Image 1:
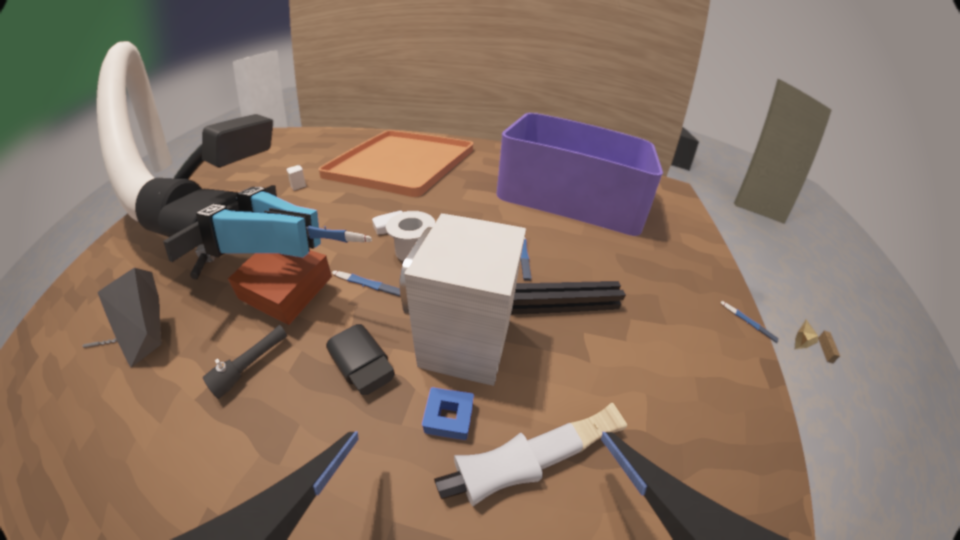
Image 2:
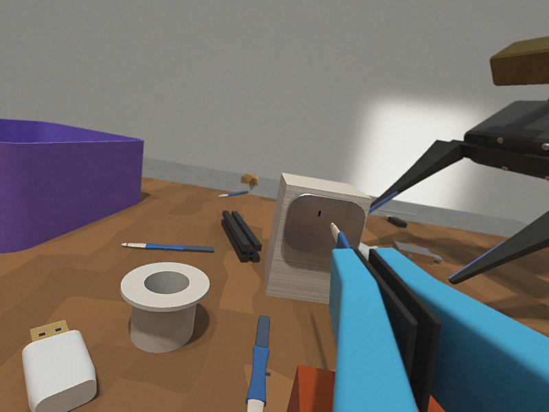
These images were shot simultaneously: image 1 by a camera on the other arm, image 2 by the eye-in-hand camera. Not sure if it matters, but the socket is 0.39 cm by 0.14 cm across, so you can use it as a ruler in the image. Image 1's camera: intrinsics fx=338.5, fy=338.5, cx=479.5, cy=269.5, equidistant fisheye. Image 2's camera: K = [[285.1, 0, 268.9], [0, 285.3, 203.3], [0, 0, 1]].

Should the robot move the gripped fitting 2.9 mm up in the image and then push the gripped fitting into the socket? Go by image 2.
No. That move goes the wrong way. Swing the gripped fitting's tail end 4.0° up in the image, pivoting on its leading end. Roll it 7.3° clockwise, as seen from its tail end. Move the gripped fitting 2.9 mm down in the image. Then guide it straight in.

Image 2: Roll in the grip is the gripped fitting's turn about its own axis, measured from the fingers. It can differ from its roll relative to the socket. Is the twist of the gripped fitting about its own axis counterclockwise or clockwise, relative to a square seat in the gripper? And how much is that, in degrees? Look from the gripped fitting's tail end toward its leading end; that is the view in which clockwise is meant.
Hard to tell from this view: somewhere between 25.0° clockwise and 13.0° counterclockwise. I'd look again from closer, or from another side.

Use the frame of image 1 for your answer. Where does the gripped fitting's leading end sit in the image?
(371,239)

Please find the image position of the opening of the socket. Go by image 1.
(419,253)

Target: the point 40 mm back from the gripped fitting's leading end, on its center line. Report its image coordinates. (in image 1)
(315,232)

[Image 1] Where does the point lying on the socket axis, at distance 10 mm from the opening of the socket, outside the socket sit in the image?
(402,250)

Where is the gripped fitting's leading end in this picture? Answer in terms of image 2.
(331,225)

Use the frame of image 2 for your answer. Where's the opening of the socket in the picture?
(319,213)

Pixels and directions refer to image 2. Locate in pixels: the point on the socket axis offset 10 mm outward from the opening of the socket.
(323,219)

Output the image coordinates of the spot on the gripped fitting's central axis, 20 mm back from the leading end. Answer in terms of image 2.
(342,244)

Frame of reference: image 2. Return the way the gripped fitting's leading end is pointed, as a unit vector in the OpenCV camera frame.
[-0.01, -0.32, 0.95]

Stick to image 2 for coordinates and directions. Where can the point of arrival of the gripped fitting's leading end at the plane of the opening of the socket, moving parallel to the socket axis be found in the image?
(319,208)

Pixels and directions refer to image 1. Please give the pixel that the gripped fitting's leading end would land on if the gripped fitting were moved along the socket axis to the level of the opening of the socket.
(420,248)

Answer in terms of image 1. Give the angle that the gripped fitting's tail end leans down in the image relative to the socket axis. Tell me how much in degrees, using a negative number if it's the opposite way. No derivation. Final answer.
3.0

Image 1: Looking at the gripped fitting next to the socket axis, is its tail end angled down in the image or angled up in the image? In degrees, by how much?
down, 3.0°
